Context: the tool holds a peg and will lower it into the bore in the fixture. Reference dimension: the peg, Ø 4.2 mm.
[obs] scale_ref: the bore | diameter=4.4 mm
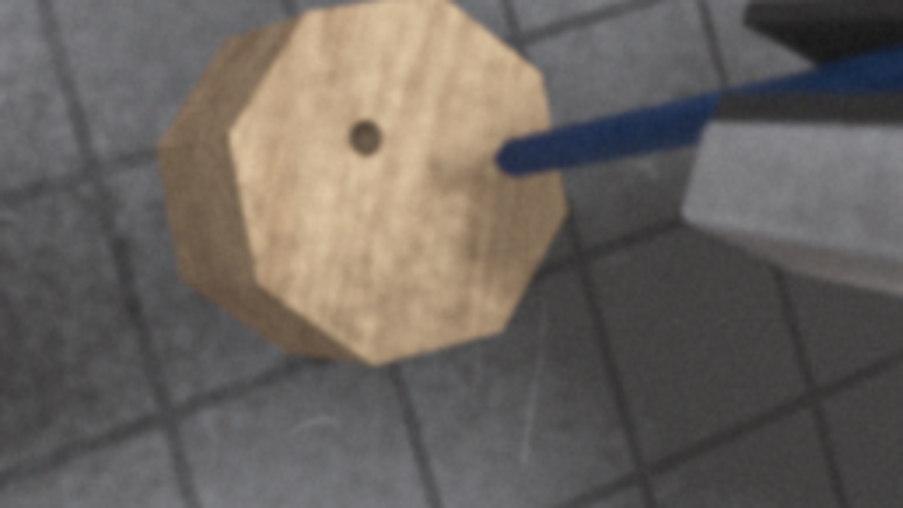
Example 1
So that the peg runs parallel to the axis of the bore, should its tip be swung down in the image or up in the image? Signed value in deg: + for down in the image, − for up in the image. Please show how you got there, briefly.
Tip at (502, 160)
50 mm back along its center line: (834, 91)
If it were straight, that would be at (828, 129)
The difference has a component of 37.2 px up in the image
At about 13.29 px/mm, that's 37.2 / 13.29 = 2.8 mm
Its tail end leans asin(2.8 / 50) = 3° that way, so its tip points down in the image
Final answer: -3

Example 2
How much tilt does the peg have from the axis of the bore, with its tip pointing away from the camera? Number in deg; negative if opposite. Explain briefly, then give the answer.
If it were straight, the peg would be seen about 29° from end-on
It's seen about 31° from end-on
Its tail end leans 31 - 29 = 2° farther from the camera, so its tip points closer to the camera
Final answer: -2

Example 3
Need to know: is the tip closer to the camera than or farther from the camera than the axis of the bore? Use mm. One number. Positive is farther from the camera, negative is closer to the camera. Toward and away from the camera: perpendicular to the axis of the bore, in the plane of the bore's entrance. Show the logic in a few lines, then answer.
Tip at (502, 160), bore at (366, 138)
Gap along the axis ≈ 27.6 mm
Pushed straight in, it lands at (385, 171)
Its miss has a component of 15.4 px farther from the camera
Scale that way ≈ 7.81 px/mm
Offset = 15.4 / 7.81 = 2.0 mm
Final answer: 2.0
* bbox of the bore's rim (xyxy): [348, 119, 383, 157]
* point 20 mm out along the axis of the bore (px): (445, 127)
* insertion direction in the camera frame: [-0.40, 0.08, 0.91]
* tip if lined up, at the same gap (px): (480, 122)
